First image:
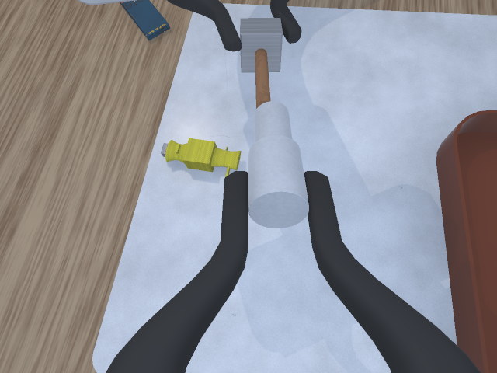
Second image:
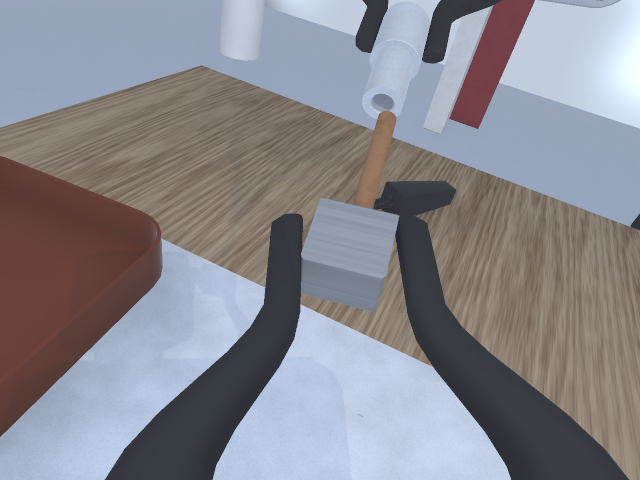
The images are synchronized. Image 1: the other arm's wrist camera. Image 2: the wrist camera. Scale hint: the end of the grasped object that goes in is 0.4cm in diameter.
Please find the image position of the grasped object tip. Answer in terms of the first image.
(263, 106)
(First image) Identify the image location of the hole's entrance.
(271, 116)
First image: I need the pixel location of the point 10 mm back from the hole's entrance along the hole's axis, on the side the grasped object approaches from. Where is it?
(270, 94)
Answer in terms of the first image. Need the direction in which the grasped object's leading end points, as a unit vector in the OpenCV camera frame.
[0.00, 0.74, -0.67]
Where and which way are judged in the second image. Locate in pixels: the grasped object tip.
(387, 118)
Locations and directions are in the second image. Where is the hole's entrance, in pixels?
(382, 104)
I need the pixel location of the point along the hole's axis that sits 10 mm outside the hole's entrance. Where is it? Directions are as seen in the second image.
(372, 135)
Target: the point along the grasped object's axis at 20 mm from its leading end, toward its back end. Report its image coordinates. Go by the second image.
(367, 187)
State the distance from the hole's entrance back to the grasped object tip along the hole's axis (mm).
4.2
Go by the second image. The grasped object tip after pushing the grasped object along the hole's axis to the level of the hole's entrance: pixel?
(390, 105)
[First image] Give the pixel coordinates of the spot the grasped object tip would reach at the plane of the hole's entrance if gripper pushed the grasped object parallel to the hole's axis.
(264, 116)
